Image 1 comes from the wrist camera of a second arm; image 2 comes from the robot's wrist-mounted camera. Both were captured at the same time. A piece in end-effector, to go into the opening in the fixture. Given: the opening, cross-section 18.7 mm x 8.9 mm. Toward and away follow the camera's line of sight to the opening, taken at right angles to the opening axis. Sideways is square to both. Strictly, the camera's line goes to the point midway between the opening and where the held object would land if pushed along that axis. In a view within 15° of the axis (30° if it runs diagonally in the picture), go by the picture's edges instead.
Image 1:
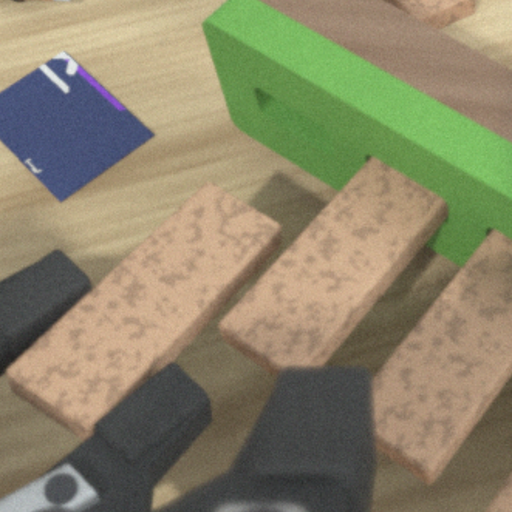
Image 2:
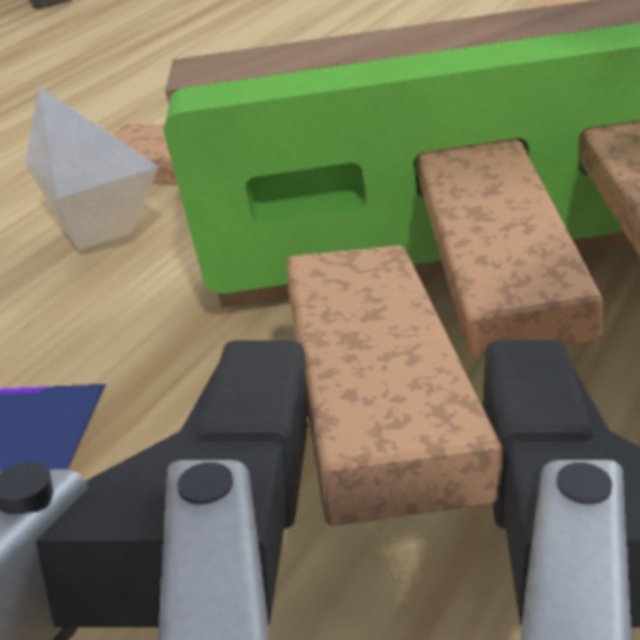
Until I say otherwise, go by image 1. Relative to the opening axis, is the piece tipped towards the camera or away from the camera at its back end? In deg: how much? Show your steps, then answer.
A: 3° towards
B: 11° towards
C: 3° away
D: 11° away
If it were straight, the piece would be seen about 72° from end-on
It's seen about 61° from end-on
Its back end leans 72 - 61 = 11° towards the camera, so its tip points away from the camera
So: B
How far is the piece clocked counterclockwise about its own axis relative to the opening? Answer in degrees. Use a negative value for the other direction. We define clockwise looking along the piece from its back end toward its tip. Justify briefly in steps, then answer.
Across its tip, its midline runs from (210, 191) to (280, 234)
Matched to the opening, that would run from (210, 194) to (280, 231)
So it's rolled about 6° clockwise
So: -6
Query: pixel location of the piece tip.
(245, 212)
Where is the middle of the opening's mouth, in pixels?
(294, 121)
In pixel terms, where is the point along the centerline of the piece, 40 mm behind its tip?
(86, 371)
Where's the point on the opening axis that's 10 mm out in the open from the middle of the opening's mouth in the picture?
(258, 157)
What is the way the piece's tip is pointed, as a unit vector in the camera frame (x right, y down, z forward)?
[0.49, -0.63, 0.61]
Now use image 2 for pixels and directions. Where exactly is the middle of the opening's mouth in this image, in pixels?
(307, 193)
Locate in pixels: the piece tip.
(347, 272)
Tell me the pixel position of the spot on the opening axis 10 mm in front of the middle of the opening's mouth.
(309, 227)
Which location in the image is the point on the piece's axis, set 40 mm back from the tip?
(398, 435)
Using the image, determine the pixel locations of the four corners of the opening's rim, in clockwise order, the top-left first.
(243, 178), (361, 160), (368, 208), (253, 226)
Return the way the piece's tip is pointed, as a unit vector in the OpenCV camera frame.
[-0.18, -0.34, 0.93]
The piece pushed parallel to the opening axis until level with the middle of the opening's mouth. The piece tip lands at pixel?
(338, 201)
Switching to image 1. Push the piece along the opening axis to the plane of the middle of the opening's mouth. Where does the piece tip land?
(314, 140)
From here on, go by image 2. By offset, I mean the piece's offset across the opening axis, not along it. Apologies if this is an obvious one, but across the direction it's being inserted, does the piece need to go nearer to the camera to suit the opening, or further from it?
nearer
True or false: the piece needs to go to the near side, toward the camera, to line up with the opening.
True
